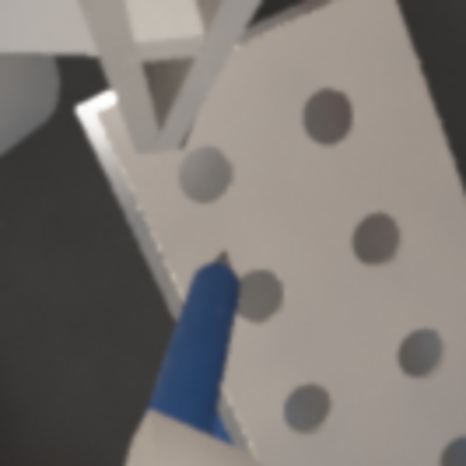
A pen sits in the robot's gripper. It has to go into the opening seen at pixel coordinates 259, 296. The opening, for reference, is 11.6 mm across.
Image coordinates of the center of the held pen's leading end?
[224, 252]

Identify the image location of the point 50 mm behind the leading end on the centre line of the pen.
[196, 358]

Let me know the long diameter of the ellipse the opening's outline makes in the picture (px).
55 px

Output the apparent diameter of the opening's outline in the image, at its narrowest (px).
52 px

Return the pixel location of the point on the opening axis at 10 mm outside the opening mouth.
[271, 306]

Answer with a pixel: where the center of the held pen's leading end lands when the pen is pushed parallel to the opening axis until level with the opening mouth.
[223, 252]

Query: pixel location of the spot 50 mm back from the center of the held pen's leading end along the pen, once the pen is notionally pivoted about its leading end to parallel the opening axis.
[288, 302]

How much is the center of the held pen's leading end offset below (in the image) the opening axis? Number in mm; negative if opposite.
-10

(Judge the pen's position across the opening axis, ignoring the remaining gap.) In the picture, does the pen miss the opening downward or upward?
It misses upward in the picture.

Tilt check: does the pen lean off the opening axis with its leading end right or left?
right

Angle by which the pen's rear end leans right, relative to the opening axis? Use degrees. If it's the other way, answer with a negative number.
-16

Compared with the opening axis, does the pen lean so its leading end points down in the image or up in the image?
up

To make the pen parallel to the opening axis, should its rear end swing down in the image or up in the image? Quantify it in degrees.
up, 10°
